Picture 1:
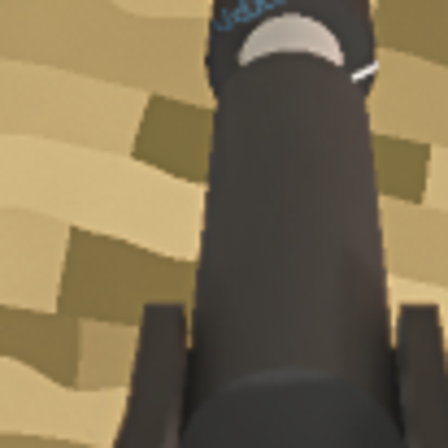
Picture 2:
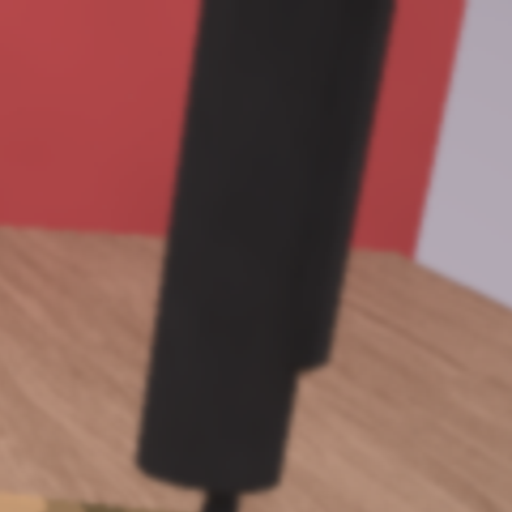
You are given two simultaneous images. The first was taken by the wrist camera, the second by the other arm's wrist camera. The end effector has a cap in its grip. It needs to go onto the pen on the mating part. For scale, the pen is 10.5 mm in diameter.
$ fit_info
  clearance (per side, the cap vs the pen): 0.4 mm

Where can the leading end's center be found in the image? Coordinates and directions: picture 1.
(291, 121)

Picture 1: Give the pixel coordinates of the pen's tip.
(291, 138)

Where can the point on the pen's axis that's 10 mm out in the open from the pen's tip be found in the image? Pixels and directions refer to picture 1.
(291, 182)

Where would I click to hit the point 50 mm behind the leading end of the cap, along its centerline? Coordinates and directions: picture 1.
(291, 407)

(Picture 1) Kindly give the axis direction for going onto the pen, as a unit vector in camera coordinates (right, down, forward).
[0.00, -0.28, 0.96]

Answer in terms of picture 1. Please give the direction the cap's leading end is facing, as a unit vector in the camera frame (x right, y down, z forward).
[0.00, -0.28, 0.96]

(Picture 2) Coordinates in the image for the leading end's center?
(206, 474)

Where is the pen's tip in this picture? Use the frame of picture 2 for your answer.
(224, 481)

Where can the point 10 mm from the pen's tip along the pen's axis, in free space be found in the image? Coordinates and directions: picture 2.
(242, 376)

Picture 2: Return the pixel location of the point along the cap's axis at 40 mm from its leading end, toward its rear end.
(281, 14)

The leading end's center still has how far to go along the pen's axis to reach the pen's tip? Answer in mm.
0.6 mm

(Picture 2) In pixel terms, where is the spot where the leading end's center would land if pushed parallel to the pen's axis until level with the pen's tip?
(205, 480)

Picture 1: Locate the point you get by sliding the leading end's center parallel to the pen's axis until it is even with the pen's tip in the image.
(291, 119)
